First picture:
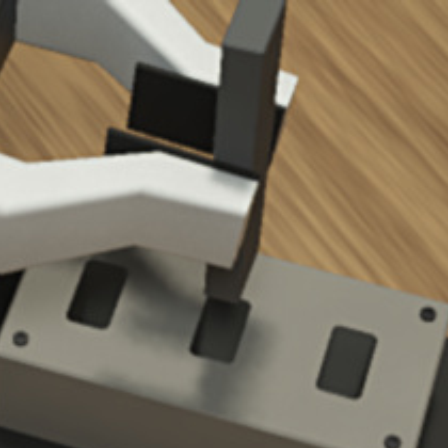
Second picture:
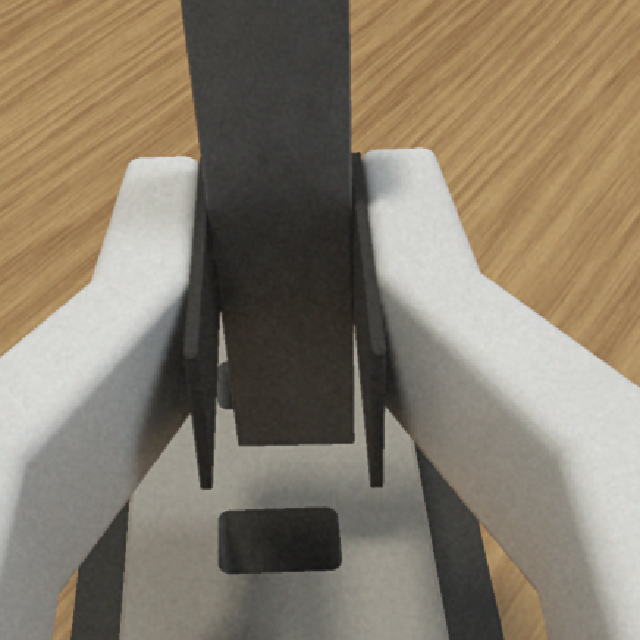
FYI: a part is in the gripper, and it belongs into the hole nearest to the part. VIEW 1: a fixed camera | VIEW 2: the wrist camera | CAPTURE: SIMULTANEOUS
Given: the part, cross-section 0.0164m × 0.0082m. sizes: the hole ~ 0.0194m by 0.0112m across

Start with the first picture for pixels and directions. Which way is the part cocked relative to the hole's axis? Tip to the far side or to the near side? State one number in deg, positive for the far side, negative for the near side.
-1
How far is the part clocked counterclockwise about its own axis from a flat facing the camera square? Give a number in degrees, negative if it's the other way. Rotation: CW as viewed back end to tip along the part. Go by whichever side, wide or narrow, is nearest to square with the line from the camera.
-13
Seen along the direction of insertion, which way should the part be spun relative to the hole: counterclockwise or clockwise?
It should be spun counterclockwise.
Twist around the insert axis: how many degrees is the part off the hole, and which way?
2°, clockwise
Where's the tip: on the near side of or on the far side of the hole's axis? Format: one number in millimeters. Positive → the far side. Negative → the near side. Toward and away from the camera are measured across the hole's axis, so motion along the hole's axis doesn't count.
-3.5
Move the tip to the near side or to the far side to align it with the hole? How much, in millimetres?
Far side, 3.5 mm
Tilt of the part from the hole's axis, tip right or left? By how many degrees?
Right, 3 degrees
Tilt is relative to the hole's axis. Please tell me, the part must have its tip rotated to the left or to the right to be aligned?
To the left.
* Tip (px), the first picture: [231, 272]
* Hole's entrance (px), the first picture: [220, 327]
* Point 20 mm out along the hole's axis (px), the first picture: [229, 280]
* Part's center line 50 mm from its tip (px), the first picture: [245, 122]
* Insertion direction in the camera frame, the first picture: [0.03, 0.44, 0.90]
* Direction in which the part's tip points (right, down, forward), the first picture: [0.09, 0.47, 0.88]
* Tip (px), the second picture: [295, 421]
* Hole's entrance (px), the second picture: [278, 539]
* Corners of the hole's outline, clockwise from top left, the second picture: [217, 510], [336, 506], [343, 570], [217, 574]
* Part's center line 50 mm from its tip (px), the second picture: [277, 165]
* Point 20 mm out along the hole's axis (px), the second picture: [273, 461]
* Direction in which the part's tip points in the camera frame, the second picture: [0.10, 0.77, 0.63]
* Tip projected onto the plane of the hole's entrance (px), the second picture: [300, 536]
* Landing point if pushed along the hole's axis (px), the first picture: [218, 339]
